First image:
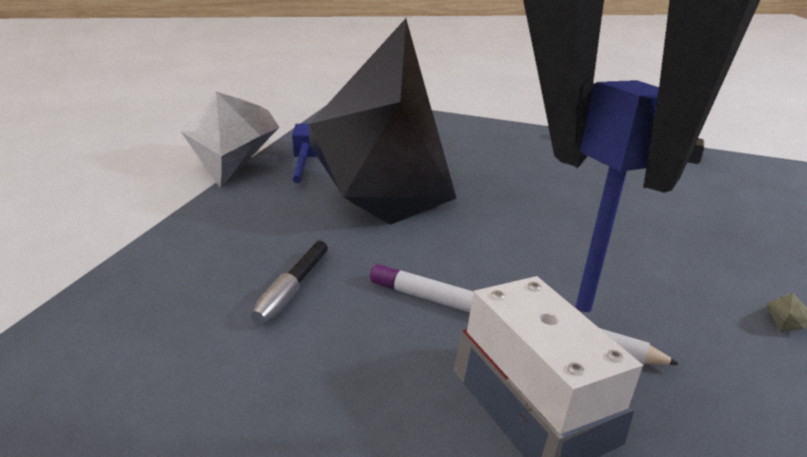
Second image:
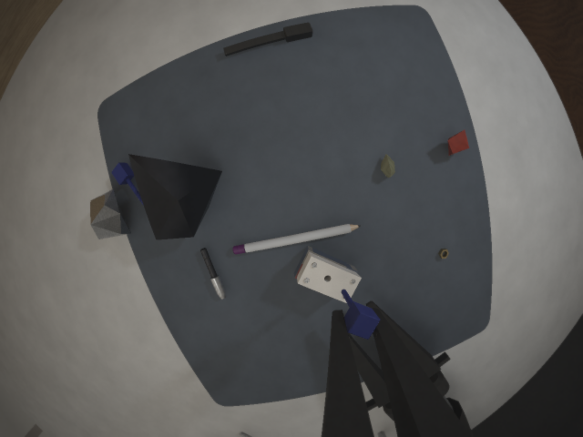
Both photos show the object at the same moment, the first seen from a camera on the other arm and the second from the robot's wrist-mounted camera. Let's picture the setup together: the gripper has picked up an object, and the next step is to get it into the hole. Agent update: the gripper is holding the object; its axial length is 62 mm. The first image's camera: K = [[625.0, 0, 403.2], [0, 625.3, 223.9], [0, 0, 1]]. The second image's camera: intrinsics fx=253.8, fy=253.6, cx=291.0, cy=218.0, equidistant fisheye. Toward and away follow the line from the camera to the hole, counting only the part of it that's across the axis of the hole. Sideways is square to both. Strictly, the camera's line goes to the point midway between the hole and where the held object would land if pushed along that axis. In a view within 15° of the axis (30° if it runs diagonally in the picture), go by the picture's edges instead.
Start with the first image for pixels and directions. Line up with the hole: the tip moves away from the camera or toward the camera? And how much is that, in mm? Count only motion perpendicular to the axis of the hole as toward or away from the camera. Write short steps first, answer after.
The first image: tip at [583, 307], hole at [549, 319]
The second image: tip at [343, 291], hole at [327, 278]
Let g be the gap along the axis, d the offset away from the first image's camera, and s the offset to the right in the first image
s ≈ 8.5 mm
In the first image it looks 5.5 mm out along the axis: 0.83 g + 0.56 d - 0.01 s = 5.5
In the second image it looks 15.4 mm out along the axis: 0.36 g - 0.92 d + 0.18 s = 15.4
Solving: g = 13.4 mm, d = -9.8 mm
Answer: 9.8 mm away
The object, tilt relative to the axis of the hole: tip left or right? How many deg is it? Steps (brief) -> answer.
Tip at [583, 307]
50 mm back along its center line: [626, 134]
If it were straight, that would be at [630, 137]
The difference has a component of 4.2 px left
At about 4.35 px/mm, that's 4.2 / 4.35 = 1.0 mm
Its tail end leans asin(1.0 / 50) = 1° that way, so its tip points right
Answer: 1° right
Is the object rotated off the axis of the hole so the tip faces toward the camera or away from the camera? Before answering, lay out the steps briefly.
Tip at [583, 307]
50 mm back along its center line: [626, 134]
If it were straight, that would be at [630, 137]
The difference has a component of 2.3 px away from the camera
At about 1.24 px/mm, that's 2.3 / 1.24 = 1.9 mm
Its tail end leans asin(1.9 / 50) = 2° that way, so its tip points toward the camera
Answer: toward
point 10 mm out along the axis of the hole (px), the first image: [555, 291]
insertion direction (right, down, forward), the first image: [-0.09, 0.88, 0.47]
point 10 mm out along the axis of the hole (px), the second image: [329, 282]
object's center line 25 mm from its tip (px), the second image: [350, 303]
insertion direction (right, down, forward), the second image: [-0.03, -0.09, 1.00]
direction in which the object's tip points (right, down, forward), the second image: [0.00, -0.06, 1.00]
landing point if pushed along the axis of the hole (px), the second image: [340, 286]
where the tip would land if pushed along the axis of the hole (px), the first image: [572, 346]
